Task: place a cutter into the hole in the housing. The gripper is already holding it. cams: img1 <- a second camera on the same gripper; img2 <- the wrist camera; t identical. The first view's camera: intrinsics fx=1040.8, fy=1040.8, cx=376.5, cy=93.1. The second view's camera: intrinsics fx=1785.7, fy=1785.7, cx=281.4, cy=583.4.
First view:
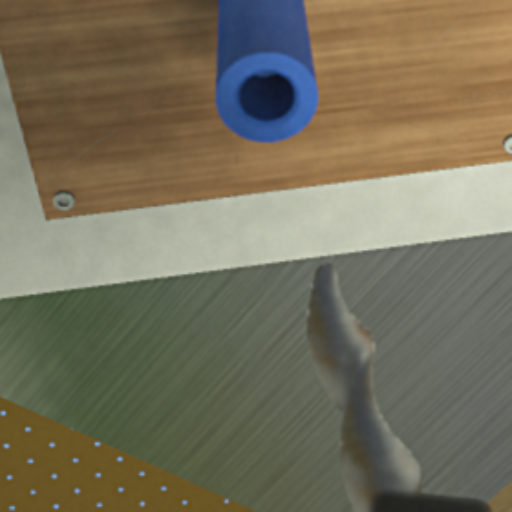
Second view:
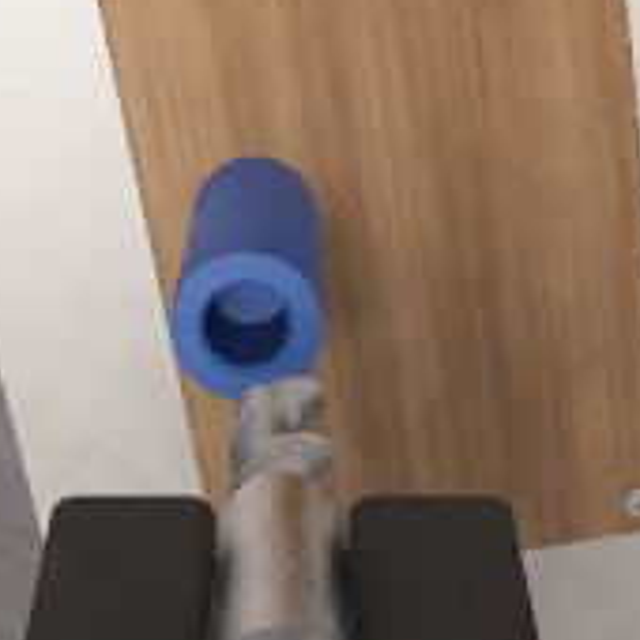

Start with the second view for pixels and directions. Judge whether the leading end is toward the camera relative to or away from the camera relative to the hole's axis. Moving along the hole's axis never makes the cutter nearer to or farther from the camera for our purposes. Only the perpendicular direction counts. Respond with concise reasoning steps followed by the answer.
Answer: The second view: leading end at (281, 402), hole at (245, 328)
The first view: leading end at (324, 286), hole at (267, 98)
Let g be the gap along the axis, d the offset away from the second view's camera, and s the offset to the right in the second view
s ≈ 3.8 mm
In the second view it looks 6.0 mm out along the axis: 0.29 g + 0.96 d - 0.03 s = 6.0
In the first view it looks 24.9 mm out along the axis: 0.47 g - 0.15 d + 0.87 s = 24.9
Solving: g = 43.8 mm, d = -6.8 mm
Answer: toward
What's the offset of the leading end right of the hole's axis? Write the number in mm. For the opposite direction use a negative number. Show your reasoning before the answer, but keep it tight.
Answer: Leading end at (281, 402), hole at (245, 328)
Gap along the axis ≈ 43.7 mm
Pushed straight in, it lands at (284, 270)
Its miss has a component of 35.4 px right
Scale that way ≈ 9.25 px/mm
Offset = 35.4 / 9.25 = 3.8 mm
Answer: 3.8
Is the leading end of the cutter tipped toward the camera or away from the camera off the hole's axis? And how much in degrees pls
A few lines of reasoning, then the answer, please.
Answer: If it were straight, the cutter would be seen about 19° from end-on
It's seen about 12° from end-on
Its back end leans 19 - 12 = 7° toward the camera, so its leading end points away from the camera
Answer: away, 7°
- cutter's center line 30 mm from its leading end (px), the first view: (379, 465)
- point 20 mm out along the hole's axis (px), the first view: (271, 162)
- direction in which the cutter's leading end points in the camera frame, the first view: [-0.24, -0.47, 0.85]
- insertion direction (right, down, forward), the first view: [-0.12, -0.47, 0.88]
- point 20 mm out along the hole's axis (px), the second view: (240, 386)
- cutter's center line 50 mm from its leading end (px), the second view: (281, 580)
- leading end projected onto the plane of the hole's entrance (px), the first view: (304, 122)
